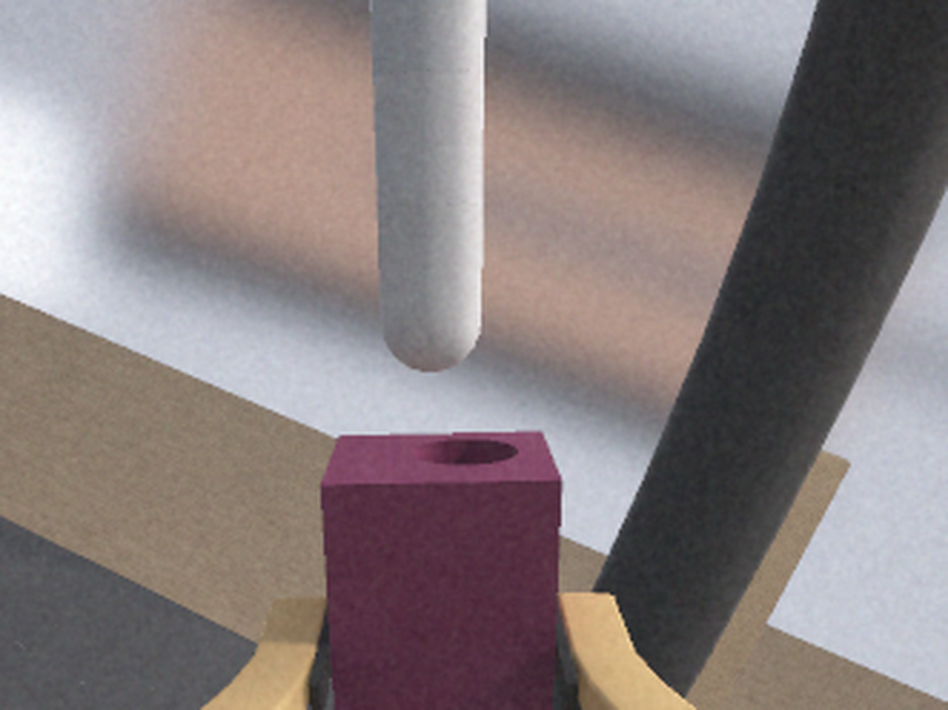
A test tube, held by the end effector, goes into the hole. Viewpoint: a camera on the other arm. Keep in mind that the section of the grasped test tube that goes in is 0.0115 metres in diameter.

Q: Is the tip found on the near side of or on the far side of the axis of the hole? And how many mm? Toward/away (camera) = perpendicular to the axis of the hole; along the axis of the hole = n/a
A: Near side, 3 mm
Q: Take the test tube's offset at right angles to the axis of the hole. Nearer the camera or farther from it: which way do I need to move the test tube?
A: Farther from it.
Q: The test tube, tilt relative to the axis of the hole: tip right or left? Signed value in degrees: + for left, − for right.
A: 0
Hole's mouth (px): (465, 451)
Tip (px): (431, 370)
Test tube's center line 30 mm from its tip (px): (428, 74)
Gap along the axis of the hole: 10 mm
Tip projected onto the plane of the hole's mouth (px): (432, 459)
